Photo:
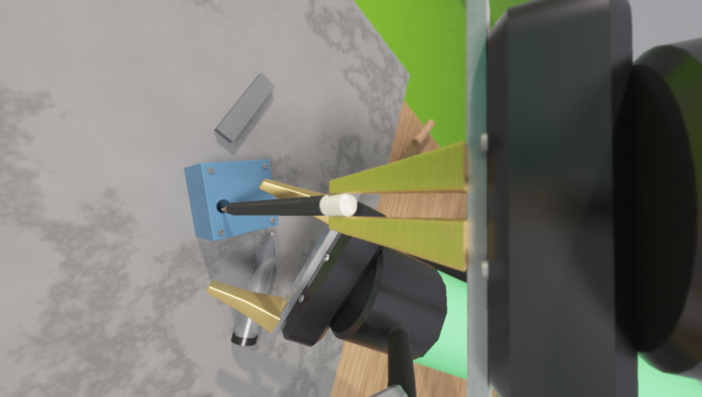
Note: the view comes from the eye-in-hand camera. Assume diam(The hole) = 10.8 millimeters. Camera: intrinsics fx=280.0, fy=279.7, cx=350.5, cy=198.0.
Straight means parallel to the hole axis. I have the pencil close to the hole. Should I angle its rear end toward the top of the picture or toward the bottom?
Bottom

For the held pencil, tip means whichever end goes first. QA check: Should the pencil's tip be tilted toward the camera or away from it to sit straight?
The tip should be tilted 3° toward the camera.

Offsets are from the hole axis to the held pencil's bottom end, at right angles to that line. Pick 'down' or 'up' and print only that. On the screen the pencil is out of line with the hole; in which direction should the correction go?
up

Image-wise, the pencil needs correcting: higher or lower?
Higher
